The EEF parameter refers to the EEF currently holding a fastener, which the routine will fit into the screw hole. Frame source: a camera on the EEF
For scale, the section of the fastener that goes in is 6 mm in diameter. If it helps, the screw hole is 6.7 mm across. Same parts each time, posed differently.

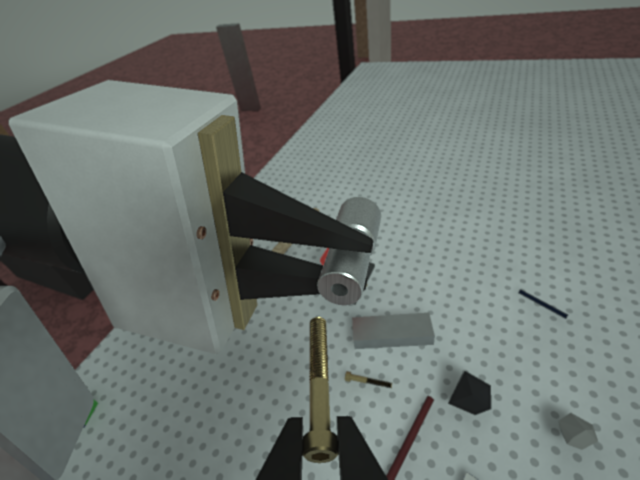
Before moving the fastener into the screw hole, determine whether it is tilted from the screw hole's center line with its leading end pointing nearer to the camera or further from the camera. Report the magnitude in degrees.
further, 3 degrees
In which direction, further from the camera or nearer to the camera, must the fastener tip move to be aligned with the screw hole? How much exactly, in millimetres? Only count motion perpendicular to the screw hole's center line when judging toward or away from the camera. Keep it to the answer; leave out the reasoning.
nearer, 1.2 mm
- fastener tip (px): (317, 321)

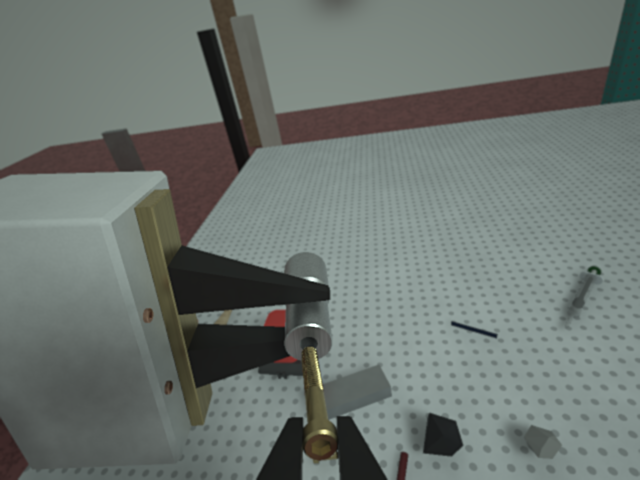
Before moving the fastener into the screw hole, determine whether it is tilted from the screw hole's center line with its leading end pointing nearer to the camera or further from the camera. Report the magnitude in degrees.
further, 12 degrees
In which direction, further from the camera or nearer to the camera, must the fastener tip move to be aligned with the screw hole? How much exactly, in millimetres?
nearer, 3.2 mm
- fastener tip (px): (309, 353)

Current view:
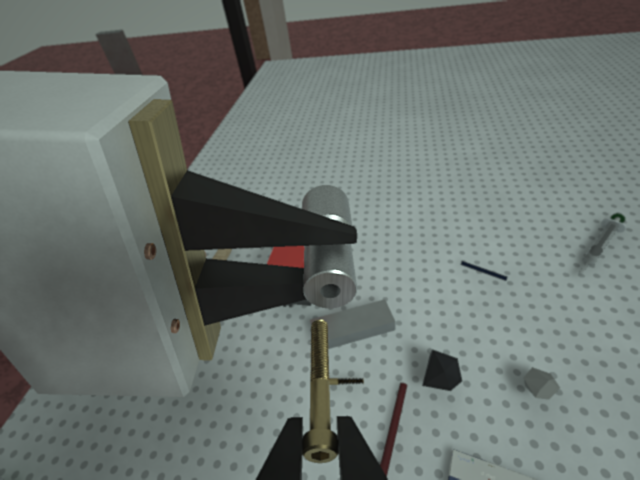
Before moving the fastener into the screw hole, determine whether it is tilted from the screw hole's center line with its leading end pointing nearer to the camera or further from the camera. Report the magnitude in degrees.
further, 3 degrees
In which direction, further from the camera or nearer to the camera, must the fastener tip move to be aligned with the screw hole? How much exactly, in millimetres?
nearer, 15.9 mm
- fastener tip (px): (319, 325)

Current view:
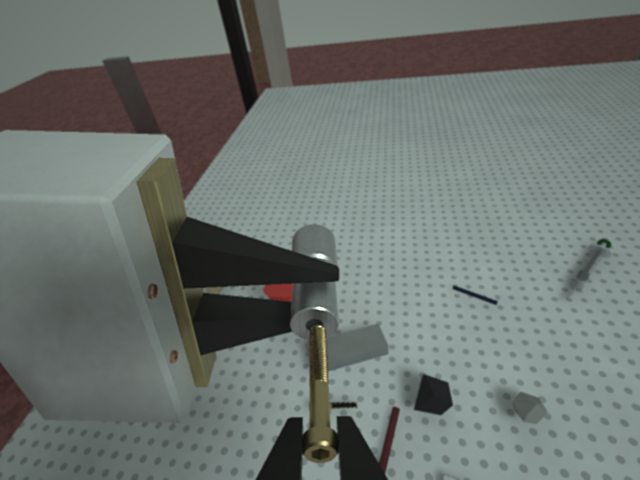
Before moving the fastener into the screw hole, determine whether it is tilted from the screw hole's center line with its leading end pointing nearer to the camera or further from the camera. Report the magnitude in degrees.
further, 5 degrees
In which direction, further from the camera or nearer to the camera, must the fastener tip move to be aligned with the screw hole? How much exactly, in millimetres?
nearer, 0.3 mm
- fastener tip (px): (317, 331)

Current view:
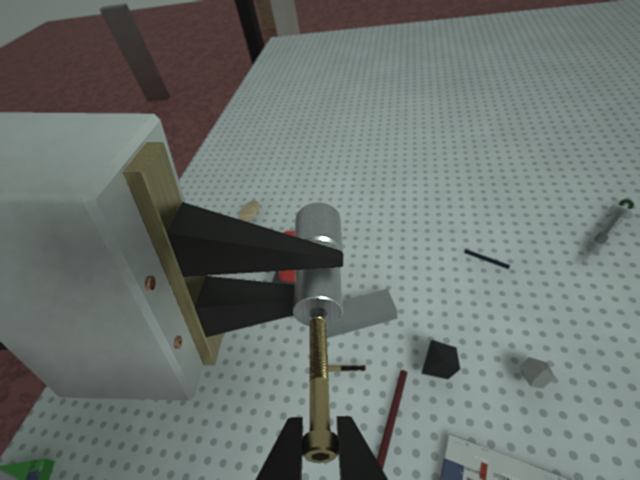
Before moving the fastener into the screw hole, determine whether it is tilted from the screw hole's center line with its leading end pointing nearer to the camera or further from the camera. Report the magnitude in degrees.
further, 4 degrees
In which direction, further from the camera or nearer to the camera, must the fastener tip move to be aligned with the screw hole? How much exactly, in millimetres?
nearer, 1.4 mm
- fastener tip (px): (317, 321)

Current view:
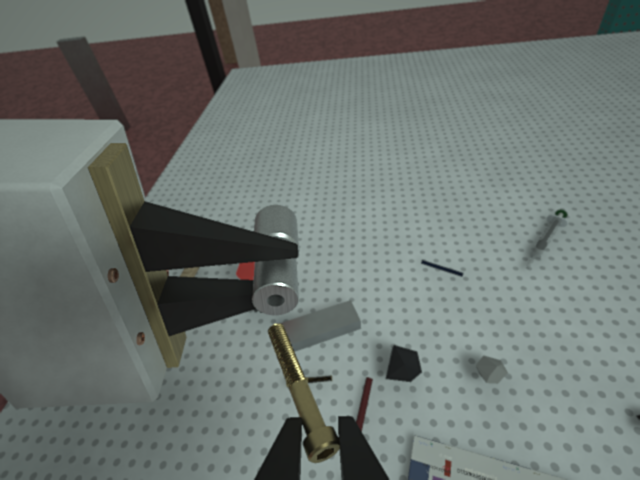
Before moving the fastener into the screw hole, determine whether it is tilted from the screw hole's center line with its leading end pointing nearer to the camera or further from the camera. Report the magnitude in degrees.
further, 2 degrees
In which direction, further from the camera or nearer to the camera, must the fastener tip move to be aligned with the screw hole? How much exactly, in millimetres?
further, 1.8 mm
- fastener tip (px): (275, 329)

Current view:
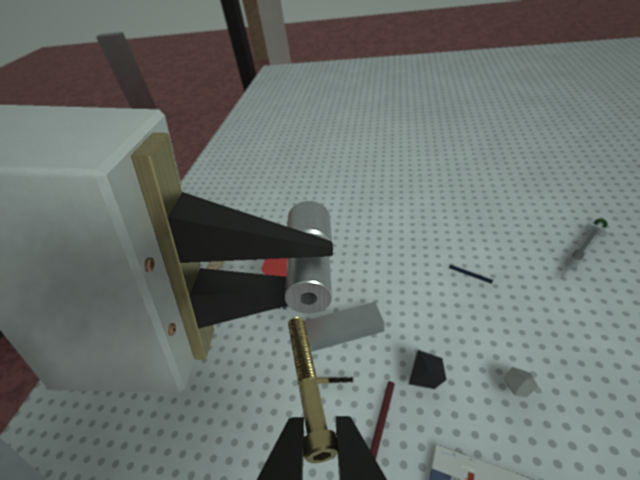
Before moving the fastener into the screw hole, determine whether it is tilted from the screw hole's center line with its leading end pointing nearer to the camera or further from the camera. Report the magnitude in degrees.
nearer, 1 degree
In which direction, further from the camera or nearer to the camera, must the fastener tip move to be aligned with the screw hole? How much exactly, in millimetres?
further, 0.1 mm
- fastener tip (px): (296, 322)
